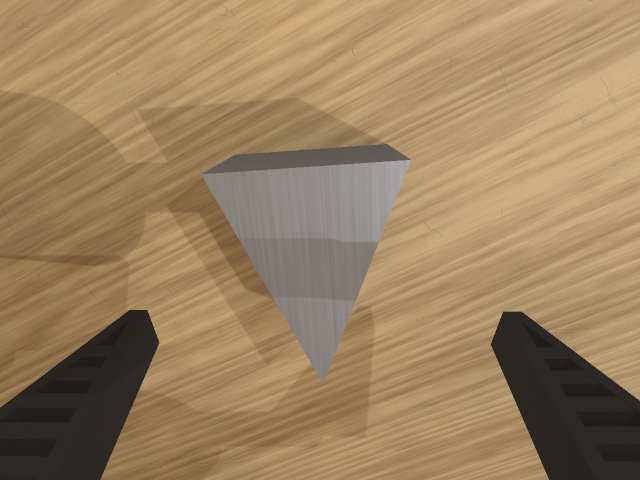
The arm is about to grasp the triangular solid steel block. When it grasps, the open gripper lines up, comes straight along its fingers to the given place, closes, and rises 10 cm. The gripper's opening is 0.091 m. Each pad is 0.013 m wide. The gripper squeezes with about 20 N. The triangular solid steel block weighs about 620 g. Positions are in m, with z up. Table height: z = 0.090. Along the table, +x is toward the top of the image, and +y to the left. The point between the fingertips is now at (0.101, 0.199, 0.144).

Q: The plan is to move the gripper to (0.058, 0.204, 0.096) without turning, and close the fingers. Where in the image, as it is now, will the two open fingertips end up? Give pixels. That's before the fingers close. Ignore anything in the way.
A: (204, 351) and (419, 352)

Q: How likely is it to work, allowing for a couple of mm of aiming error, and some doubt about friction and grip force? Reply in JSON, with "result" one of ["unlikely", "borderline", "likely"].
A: {"result": "unlikely"}

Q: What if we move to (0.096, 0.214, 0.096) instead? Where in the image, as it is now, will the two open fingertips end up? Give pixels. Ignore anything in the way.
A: (169, 269) and (403, 270)

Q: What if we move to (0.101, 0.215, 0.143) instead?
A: (95, 323) and (433, 325)

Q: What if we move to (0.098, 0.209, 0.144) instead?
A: (118, 335) and (457, 337)

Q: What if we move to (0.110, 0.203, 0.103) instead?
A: (185, 242) and (439, 243)

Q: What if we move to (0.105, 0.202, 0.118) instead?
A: (175, 270) and (454, 271)
